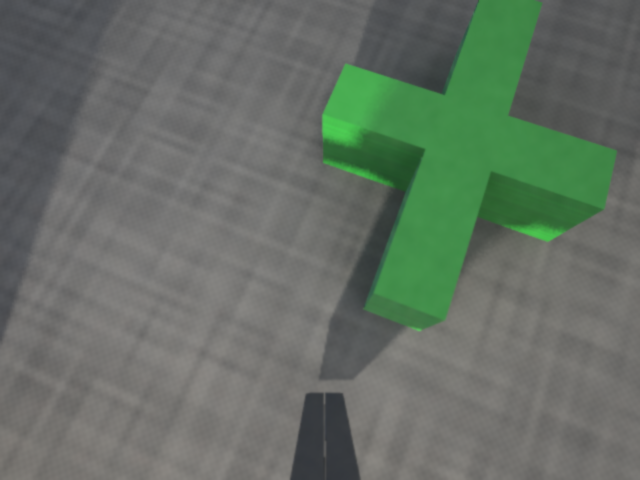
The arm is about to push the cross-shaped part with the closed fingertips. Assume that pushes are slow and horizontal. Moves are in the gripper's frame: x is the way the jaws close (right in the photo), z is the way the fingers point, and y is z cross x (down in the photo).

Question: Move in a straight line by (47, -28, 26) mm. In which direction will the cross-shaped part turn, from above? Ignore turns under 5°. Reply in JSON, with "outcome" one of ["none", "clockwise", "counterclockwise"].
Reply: {"outcome": "counterclockwise"}

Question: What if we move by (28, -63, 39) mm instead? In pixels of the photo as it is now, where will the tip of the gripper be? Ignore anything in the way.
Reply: (402, 179)

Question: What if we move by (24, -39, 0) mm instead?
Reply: (408, 299)
